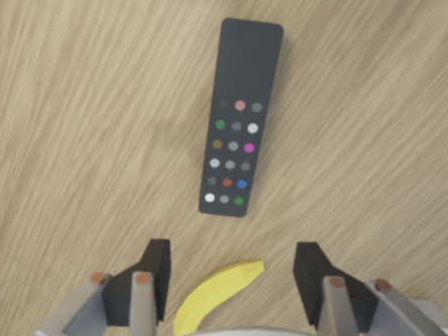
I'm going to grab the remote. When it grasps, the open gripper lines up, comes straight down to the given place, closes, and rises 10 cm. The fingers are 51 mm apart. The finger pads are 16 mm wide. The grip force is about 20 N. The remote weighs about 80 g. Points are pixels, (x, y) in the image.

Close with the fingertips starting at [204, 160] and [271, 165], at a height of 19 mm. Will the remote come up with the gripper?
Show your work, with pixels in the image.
Way in: clear.
Between the pads: nothing. They close 3 mm short of it.
Answer: No
